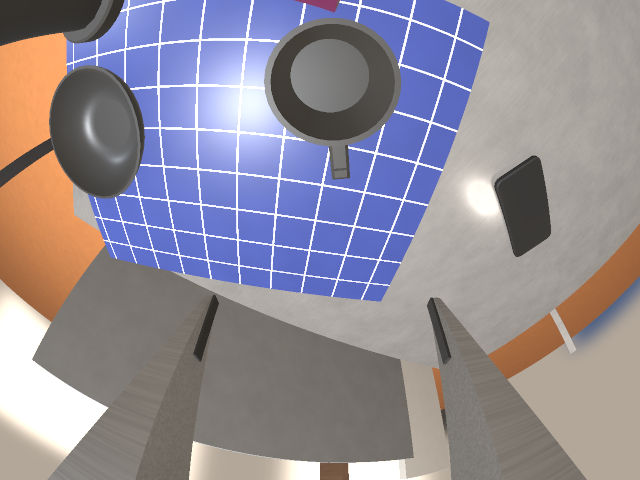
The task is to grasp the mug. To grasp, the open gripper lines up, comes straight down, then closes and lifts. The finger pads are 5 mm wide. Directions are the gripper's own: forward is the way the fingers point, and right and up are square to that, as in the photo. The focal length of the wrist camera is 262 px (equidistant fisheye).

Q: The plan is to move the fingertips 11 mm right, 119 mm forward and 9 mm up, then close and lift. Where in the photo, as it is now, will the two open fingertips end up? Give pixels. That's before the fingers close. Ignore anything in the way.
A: (281, 162) and (395, 164)

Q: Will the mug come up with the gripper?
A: Yes.

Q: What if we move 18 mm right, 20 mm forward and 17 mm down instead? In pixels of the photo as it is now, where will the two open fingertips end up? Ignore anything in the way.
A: (273, 290) and (440, 289)

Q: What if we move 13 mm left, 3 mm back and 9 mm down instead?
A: (194, 315) and (393, 321)

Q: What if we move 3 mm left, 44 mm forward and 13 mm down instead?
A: (241, 250) and (395, 252)

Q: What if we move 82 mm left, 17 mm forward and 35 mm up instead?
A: (76, 211) and (216, 202)

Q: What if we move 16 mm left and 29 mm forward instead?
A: (205, 252) and (380, 254)

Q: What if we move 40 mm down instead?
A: (240, 346) and (404, 348)

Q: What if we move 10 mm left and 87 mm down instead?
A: (243, 377) and (371, 381)

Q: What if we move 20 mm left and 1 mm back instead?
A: (176, 297) and (382, 305)
